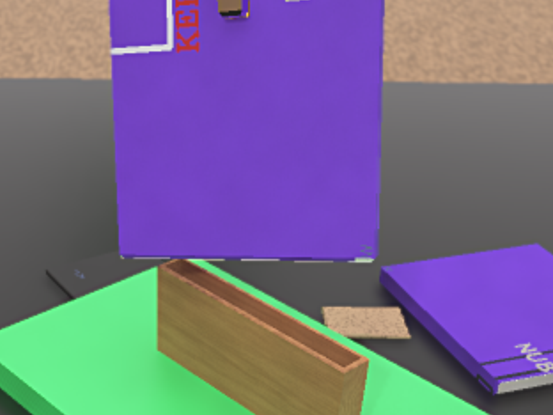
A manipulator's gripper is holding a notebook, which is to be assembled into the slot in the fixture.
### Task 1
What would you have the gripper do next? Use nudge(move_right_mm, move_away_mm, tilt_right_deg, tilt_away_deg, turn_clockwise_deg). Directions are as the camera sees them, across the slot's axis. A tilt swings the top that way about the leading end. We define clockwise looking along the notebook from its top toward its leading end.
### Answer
nudge(4.3, 4.8, 4, -21, 29)
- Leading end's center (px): (243, 259)
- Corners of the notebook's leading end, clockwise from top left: (122, 258), (128, 256), (375, 260), (373, 262)
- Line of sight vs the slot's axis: 59°
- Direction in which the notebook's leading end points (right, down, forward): [0.03, 0.97, 0.24]
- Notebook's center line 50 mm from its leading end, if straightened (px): (255, 81)
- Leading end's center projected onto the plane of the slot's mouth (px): (240, 315)
